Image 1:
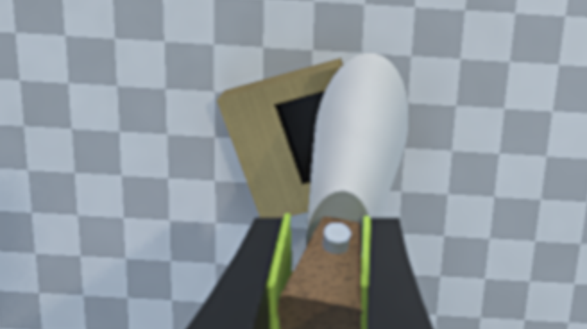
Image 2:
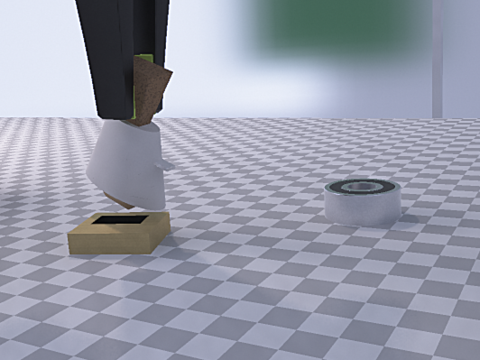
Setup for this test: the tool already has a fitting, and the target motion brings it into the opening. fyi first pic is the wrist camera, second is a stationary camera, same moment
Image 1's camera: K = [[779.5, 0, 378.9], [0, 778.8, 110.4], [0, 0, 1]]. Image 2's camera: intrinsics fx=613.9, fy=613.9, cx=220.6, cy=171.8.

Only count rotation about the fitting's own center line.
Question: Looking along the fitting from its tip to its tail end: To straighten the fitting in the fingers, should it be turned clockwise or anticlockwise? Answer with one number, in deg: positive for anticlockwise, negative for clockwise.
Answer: -8.4
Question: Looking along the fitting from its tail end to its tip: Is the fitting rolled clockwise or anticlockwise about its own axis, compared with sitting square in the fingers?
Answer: Clockwise
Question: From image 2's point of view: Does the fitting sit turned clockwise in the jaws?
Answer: Yes
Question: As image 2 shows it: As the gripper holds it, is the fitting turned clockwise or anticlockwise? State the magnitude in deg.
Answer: Clockwise, 8.4°
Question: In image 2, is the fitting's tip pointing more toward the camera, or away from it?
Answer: Away
